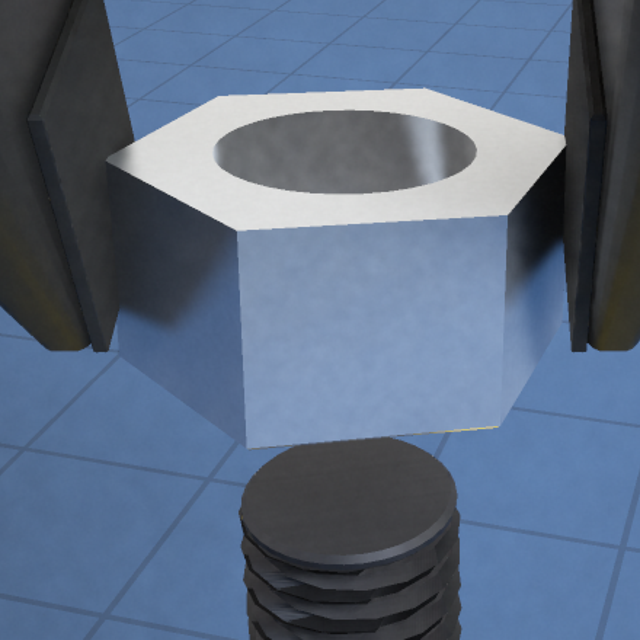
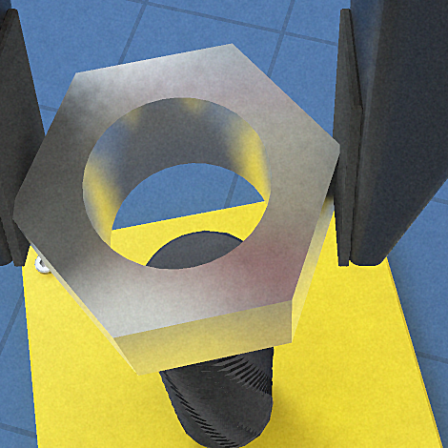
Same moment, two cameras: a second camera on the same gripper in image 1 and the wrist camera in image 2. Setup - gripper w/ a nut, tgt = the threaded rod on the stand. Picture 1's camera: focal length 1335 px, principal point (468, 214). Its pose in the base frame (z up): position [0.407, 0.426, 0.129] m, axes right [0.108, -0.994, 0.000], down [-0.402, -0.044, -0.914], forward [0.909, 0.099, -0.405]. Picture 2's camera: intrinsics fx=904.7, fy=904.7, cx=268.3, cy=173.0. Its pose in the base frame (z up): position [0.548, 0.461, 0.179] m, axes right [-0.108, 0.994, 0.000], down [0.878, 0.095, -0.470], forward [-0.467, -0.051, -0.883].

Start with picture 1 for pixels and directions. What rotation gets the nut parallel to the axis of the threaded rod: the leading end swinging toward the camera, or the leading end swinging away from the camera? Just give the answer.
Away

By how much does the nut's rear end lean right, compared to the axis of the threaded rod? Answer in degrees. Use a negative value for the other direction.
1

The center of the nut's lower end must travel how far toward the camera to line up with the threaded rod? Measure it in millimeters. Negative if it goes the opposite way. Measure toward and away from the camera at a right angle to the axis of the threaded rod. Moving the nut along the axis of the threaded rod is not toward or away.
-1.4

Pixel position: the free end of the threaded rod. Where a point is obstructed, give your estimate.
(349, 490)

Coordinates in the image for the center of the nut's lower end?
(348, 341)

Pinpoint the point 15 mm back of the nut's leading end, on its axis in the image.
(346, 172)

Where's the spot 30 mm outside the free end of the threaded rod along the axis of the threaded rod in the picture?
(335, 179)

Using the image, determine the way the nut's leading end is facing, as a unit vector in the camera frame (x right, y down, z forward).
[-0.02, 0.93, 0.36]

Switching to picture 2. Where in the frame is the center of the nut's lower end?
(192, 236)

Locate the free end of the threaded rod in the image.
(204, 291)

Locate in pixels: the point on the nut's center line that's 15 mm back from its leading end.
(179, 187)

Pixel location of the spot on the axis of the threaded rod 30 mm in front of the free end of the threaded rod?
(187, 196)

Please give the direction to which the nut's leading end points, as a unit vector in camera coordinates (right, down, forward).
[0.02, 0.43, 0.90]

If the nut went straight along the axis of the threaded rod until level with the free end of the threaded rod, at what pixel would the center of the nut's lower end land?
(200, 282)

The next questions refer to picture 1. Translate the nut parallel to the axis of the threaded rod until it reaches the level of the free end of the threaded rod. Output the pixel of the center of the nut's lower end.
(354, 499)

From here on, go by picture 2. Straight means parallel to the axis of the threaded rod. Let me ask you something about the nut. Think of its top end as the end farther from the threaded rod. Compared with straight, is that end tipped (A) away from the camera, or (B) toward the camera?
B
